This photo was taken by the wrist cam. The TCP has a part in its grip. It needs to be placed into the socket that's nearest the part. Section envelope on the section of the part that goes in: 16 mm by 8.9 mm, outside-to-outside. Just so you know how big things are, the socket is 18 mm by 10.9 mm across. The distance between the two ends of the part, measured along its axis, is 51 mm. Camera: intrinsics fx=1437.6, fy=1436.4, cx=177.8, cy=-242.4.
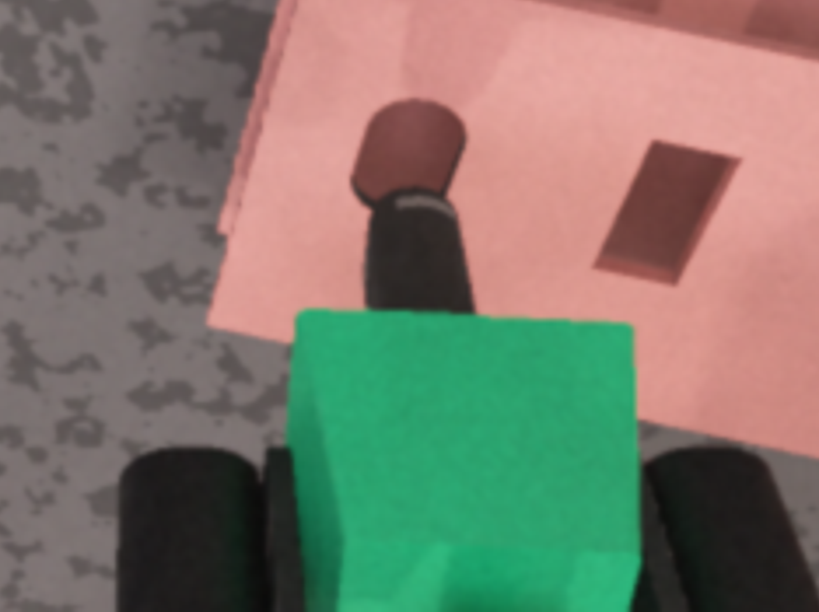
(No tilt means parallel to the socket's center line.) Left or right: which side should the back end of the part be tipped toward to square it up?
Left

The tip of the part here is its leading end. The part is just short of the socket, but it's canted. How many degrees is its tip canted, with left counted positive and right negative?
+5°

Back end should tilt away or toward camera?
away

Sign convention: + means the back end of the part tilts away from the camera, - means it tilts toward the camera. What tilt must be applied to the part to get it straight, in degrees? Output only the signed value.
+2

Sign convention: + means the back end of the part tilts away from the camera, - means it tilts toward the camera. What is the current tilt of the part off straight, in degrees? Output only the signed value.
-2

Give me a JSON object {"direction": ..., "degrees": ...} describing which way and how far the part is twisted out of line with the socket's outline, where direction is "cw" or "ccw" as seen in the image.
{"direction": "ccw", "degrees": 9}

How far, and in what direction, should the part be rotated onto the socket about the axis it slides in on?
9 degrees clockwise

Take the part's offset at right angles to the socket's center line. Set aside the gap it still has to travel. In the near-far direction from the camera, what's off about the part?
It's too near the camera.

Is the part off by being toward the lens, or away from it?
Toward the lens, 2.8 mm.

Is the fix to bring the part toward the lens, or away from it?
Away from the lens, 2.8 mm.
